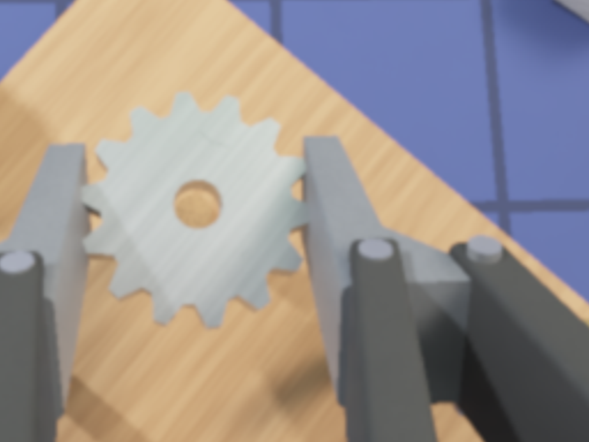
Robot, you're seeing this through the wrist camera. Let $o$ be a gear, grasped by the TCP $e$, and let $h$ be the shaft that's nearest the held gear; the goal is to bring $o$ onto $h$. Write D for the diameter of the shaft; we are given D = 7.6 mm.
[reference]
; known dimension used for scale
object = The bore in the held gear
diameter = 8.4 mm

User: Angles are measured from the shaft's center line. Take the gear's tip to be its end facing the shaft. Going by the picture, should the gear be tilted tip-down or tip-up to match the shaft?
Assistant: tip-up
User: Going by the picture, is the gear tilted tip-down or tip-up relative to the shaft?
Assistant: tip-down
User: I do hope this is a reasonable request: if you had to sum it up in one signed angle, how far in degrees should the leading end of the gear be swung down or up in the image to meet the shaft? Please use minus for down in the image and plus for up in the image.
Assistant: +9°
